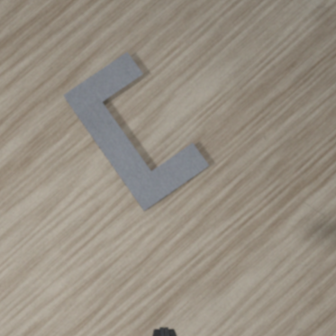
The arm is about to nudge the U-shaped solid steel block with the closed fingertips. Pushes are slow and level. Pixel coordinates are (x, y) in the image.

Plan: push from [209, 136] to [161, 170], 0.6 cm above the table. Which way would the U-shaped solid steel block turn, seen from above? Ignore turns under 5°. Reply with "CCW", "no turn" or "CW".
CW

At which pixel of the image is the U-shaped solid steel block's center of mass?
[128, 136]

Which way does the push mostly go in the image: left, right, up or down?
left
